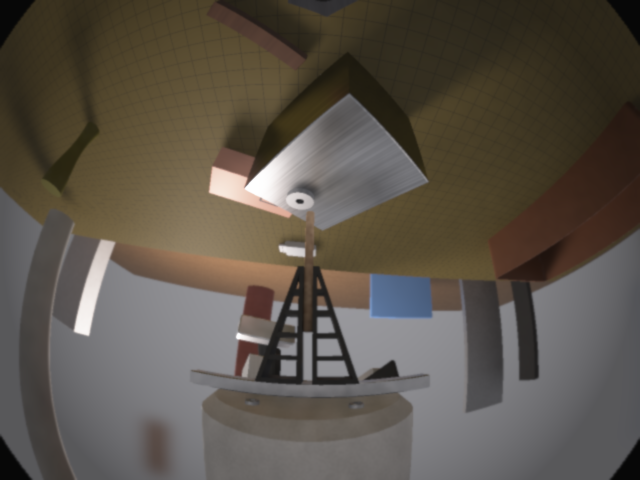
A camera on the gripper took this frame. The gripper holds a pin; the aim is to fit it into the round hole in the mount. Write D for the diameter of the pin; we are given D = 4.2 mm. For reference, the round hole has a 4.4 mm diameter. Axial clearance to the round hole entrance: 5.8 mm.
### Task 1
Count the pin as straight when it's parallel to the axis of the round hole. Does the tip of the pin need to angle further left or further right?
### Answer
Further right

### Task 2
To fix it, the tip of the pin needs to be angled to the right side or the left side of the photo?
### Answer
It needs to be angled to the right side.

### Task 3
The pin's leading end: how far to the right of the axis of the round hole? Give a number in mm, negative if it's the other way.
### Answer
+6.3

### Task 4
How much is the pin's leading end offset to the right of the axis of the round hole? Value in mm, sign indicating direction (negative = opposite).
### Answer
+6.3
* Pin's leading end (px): [310, 213]
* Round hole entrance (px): [299, 201]
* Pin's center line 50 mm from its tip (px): [308, 310]
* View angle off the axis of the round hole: 53.4°
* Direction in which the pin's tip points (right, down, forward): [0.00, -0.90, 0.43]
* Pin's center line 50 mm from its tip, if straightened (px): [298, 309]
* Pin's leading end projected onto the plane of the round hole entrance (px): [311, 204]
